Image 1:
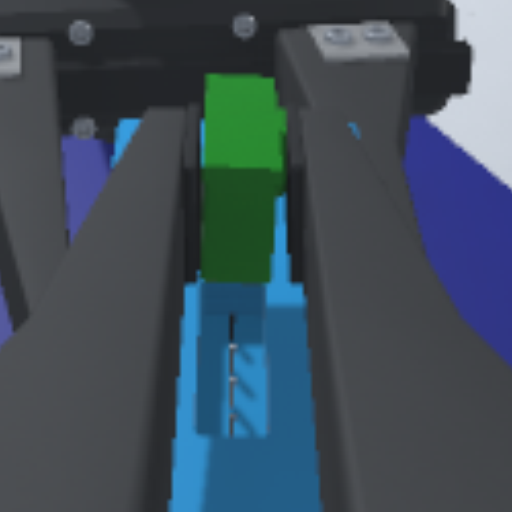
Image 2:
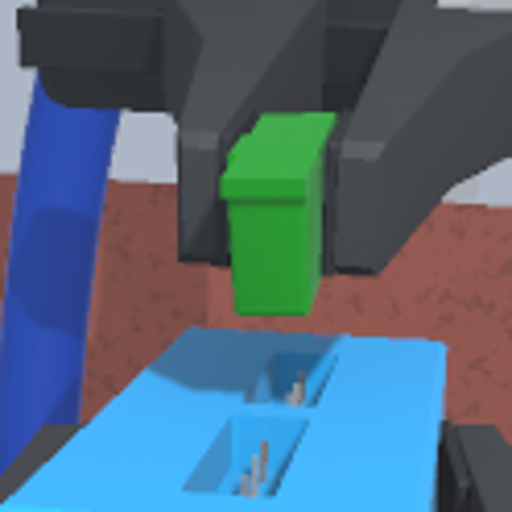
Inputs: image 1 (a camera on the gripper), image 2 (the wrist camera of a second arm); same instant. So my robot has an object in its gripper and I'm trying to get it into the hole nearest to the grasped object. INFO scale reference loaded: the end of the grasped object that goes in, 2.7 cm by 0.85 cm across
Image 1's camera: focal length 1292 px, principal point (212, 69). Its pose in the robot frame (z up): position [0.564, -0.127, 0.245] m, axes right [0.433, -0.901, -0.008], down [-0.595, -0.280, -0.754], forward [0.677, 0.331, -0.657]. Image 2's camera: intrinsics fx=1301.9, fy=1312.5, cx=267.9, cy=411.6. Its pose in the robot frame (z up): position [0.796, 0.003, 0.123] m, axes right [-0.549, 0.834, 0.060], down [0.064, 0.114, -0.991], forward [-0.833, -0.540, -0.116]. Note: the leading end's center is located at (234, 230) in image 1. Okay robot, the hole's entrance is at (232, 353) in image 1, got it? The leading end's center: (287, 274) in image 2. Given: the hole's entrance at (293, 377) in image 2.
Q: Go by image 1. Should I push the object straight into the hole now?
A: Not yet. Swing the object's rear end 11.0° to the near side, pivoting on its leading end. Move the object 0.74 cm to the near side. Then slide it straight in.

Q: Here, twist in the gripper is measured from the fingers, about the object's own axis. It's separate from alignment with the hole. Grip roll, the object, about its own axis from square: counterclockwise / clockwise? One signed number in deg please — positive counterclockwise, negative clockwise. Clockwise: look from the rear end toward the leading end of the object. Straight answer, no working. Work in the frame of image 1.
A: 0.6
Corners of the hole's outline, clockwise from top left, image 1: (199, 281), (265, 282), (269, 437), (194, 435)
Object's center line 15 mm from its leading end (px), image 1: (241, 122)
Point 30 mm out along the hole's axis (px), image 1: (236, 164)
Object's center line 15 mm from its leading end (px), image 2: (282, 148)
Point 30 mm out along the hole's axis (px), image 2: (300, 134)
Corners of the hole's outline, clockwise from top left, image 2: (274, 351), (339, 355), (315, 407), (239, 402)
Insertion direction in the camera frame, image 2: [-0.02, 0.96, 0.27]
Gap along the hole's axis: 1.43 cm
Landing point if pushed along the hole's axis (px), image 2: (284, 391)
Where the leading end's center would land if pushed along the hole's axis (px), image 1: (232, 314)
